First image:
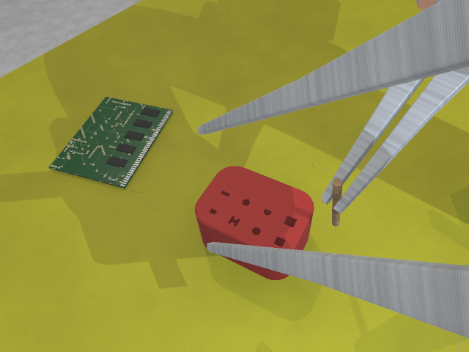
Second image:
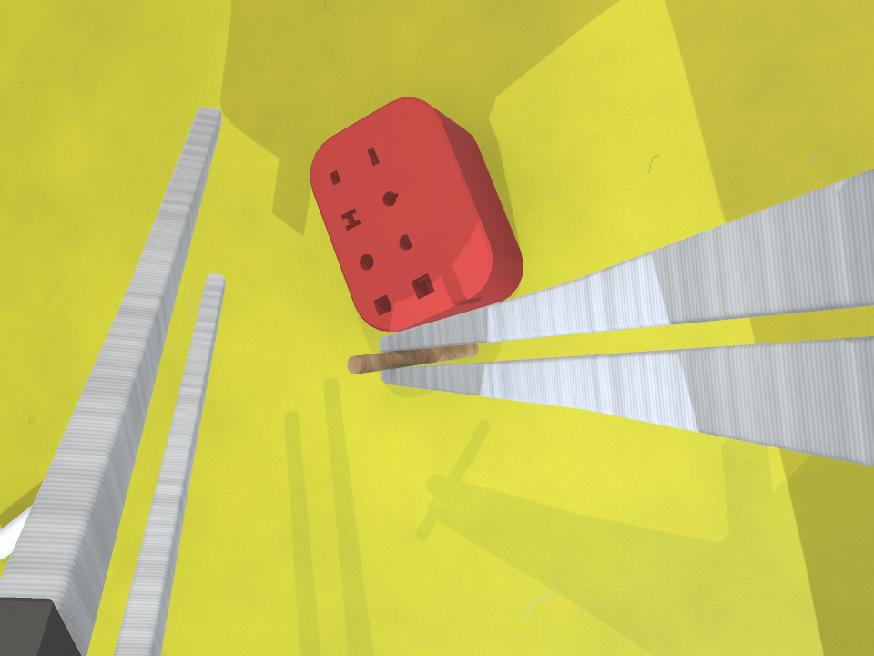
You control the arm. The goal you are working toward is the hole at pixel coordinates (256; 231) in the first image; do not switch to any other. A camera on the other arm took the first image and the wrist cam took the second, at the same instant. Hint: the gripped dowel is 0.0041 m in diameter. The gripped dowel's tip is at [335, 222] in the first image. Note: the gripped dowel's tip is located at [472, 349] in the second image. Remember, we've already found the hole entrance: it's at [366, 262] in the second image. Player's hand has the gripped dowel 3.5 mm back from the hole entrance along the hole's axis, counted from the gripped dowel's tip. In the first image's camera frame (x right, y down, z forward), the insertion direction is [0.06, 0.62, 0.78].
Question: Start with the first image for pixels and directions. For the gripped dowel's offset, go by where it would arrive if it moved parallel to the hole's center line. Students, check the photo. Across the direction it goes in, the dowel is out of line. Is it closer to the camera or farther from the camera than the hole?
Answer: Farther
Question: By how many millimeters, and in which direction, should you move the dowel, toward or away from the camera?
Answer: 10 mm toward the camera
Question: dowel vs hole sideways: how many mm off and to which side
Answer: 41 mm, right
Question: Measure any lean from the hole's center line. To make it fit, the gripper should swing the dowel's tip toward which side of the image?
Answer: Left
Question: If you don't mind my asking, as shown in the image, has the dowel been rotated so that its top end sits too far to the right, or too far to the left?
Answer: Its top end sits 7° too far to the left.
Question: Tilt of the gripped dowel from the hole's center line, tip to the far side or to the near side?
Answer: far side
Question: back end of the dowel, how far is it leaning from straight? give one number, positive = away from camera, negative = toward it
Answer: -11°
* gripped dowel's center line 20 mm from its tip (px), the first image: [336, 208]
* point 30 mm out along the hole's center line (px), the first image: [255, 200]
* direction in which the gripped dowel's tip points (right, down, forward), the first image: [0.21, 0.47, 0.85]
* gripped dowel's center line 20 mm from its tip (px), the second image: [430, 355]
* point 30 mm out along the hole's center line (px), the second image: [312, 254]
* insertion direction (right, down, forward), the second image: [0.38, -0.02, 0.93]
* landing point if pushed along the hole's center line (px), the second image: [476, 348]
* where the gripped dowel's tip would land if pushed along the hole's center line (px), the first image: [334, 226]
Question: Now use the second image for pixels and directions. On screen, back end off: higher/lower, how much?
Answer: Lower, 2°
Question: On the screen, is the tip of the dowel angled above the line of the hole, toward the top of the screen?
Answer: Yes
